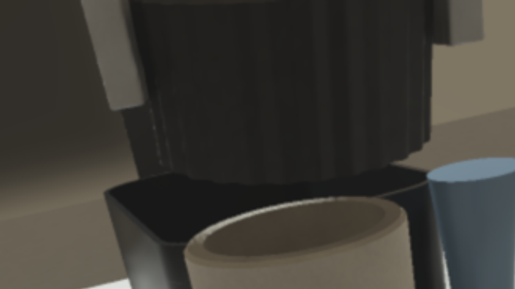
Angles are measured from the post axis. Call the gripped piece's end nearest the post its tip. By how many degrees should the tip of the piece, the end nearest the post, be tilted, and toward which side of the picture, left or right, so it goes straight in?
5° to the right
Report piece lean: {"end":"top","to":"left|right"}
{"end":"top","to":"right"}
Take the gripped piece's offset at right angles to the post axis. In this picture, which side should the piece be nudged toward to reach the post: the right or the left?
It should be nudged toward the left.
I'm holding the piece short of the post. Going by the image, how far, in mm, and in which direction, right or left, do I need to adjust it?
2 mm, left
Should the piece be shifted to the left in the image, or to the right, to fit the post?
It should be shifted to the left.
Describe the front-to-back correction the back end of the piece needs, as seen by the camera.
Leaning away from the camera
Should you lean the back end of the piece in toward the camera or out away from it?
away
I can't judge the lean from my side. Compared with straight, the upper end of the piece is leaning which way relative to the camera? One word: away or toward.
toward
